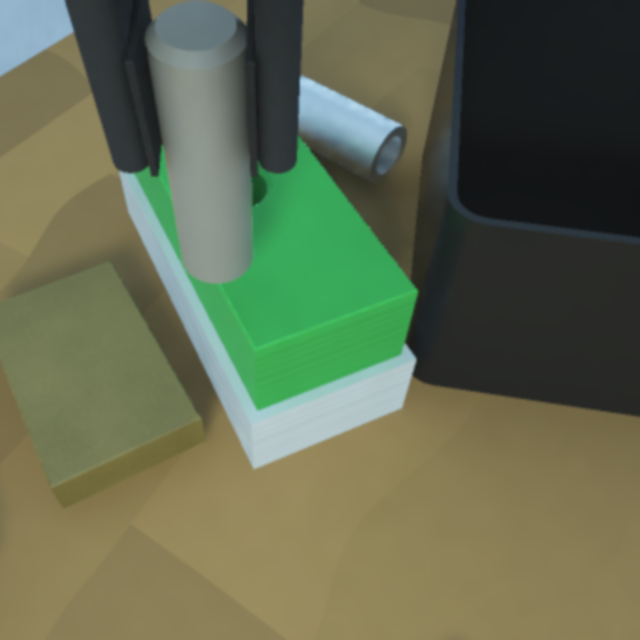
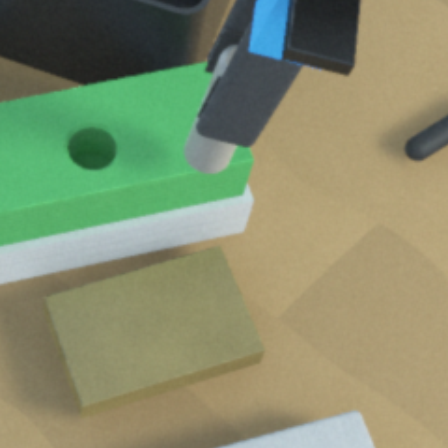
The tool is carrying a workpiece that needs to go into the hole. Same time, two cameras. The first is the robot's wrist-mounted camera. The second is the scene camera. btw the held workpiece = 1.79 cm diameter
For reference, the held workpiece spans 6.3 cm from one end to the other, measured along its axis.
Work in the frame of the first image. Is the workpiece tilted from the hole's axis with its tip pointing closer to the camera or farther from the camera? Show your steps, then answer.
Tip at (218, 259)
50 mm back along its center line: (202, 92)
If it were straight, that would be at (200, 76)
The difference has a component of 14.5 px closer to the camera
At about 3.03 px/mm, that's 14.5 / 3.03 = 4.8 mm
Its back end leans asin(4.8 / 50) = 6° that way, so its tip points farther from the camera
Answer: farther

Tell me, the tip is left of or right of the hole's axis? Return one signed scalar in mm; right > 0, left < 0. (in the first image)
-6.4

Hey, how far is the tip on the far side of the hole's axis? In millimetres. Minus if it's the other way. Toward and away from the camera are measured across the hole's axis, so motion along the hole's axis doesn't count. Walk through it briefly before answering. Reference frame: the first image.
The first image: tip at (218, 259), hole at (235, 184)
The second image: tip at (205, 155), hole at (92, 146)
Let g be the gap along the axis, d the offset away from the first image's camera, and s the offset to the right in the first image
s ≈ -6.4 mm
In the first image it looks -18.1 mm out along the axis: 0.77 g + 0.64 d + 0.01 s = -18.1
In the second image it looks 43.0 mm across the axis (right is positive): -1.0 d + 0.01 s = 43.0
Solving: g = 12.4 mm, d = -43.1 mm
Answer: -43.1
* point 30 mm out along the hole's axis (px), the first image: (230, 95)
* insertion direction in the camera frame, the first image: [-0.01, 0.57, 0.82]
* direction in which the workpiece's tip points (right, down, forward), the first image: [-0.02, 0.49, 0.87]
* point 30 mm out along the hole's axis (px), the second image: (95, 105)
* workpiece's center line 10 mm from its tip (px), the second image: (211, 142)
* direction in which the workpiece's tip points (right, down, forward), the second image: [-0.10, 0.48, 0.87]
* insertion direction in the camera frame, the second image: [-0.01, 0.49, 0.87]
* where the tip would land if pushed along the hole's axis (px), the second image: (202, 171)
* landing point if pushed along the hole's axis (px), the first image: (221, 292)
